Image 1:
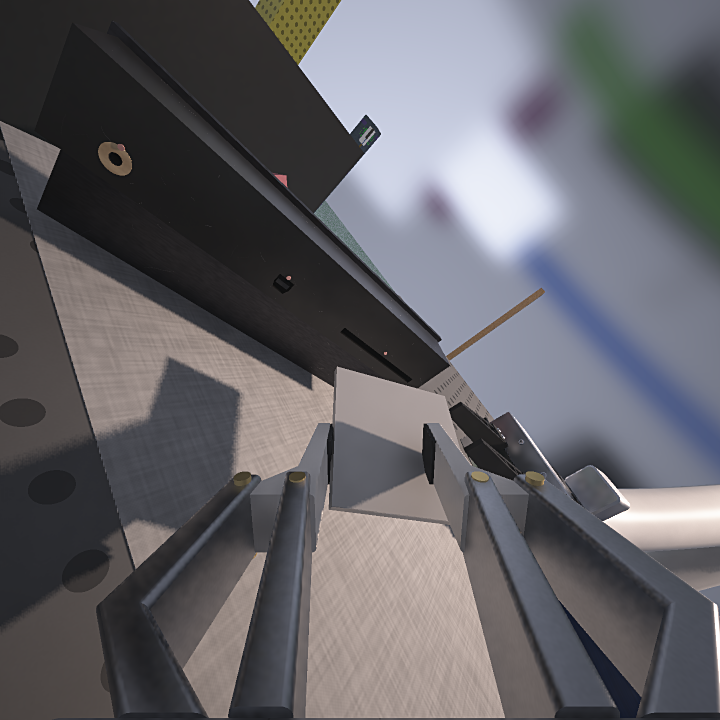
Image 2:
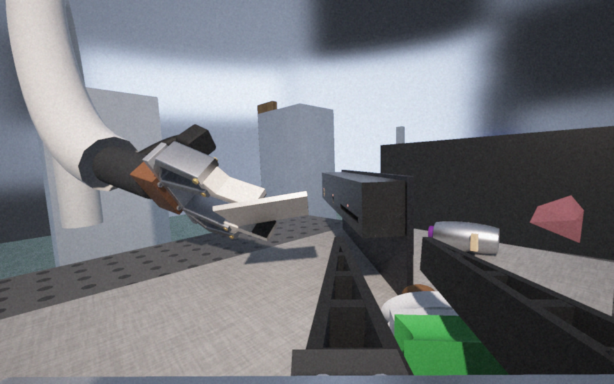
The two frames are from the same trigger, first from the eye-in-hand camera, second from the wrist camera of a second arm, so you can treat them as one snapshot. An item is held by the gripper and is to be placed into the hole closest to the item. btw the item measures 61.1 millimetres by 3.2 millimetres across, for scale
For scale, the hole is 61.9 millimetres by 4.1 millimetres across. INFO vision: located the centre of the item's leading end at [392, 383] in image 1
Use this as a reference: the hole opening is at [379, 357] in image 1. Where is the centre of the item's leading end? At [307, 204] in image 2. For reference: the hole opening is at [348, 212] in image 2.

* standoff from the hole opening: 30 mm

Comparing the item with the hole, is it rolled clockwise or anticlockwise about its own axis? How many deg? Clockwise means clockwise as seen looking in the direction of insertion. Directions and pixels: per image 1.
anticlockwise, 23°

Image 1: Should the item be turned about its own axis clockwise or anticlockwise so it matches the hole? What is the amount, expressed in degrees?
clockwise, 23°

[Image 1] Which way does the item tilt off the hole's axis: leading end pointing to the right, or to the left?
right

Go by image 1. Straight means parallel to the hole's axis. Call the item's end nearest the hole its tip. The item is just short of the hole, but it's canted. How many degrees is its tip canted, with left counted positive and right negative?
-7°
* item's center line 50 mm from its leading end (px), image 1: [405, 480]

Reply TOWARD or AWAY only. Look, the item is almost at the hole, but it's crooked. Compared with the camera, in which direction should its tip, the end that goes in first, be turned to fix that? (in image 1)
AWAY

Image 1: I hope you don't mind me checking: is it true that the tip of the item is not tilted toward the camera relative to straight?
No
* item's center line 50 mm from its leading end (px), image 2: [244, 214]

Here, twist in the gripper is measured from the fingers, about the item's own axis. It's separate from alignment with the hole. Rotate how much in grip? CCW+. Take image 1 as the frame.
+23°

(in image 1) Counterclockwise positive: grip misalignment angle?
-23°
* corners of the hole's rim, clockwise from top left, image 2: [340, 203], [358, 217], [358, 223], [340, 208]

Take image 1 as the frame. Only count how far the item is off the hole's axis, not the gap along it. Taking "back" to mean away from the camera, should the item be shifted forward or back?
back

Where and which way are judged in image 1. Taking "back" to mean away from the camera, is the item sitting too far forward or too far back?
too far forward
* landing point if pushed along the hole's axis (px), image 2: [346, 202]
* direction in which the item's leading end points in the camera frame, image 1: [-0.03, -0.70, 0.71]
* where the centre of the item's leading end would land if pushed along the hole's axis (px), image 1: [381, 346]

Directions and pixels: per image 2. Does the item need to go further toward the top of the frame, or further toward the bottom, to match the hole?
Further toward the bottom

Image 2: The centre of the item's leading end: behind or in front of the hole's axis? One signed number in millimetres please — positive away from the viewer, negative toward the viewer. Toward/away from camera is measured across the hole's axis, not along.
4

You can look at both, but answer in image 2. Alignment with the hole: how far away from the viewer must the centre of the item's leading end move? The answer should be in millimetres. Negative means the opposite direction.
-4
